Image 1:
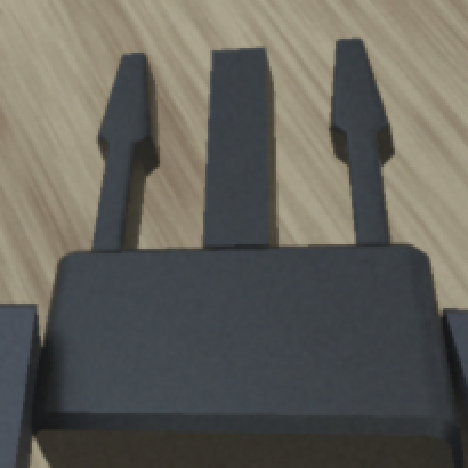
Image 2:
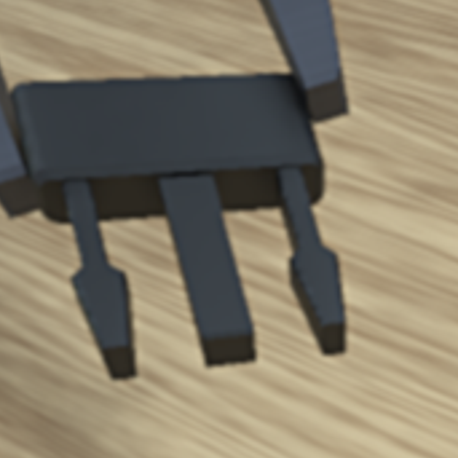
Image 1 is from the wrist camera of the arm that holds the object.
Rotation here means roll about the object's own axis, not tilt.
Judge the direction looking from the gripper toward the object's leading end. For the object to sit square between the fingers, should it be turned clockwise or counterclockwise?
clockwise

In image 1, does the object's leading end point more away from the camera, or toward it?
away

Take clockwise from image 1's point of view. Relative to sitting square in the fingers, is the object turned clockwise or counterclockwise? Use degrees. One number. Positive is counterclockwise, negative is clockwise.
+12
